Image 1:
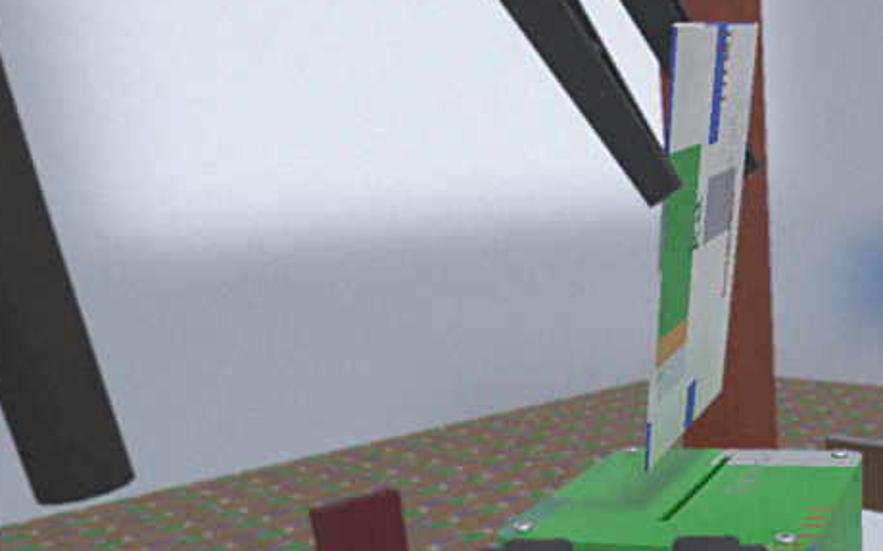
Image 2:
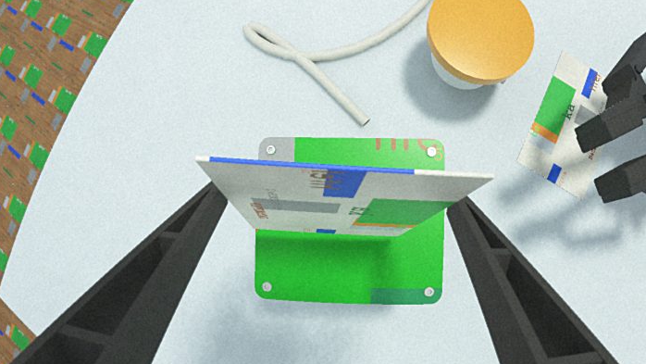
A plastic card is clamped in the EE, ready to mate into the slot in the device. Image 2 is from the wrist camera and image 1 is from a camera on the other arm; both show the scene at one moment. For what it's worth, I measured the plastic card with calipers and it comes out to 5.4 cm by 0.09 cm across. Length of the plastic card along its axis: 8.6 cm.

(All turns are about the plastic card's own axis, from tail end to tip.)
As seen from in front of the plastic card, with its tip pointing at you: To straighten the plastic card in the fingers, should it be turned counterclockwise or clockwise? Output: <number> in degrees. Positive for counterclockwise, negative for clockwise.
0
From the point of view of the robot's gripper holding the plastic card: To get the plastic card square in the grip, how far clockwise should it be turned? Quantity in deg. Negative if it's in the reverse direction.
0
